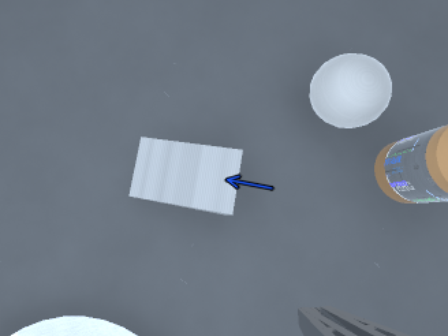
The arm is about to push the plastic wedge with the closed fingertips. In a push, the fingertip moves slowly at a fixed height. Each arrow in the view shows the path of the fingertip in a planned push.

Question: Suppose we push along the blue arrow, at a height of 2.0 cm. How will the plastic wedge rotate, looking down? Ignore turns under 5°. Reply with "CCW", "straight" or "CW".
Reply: straight
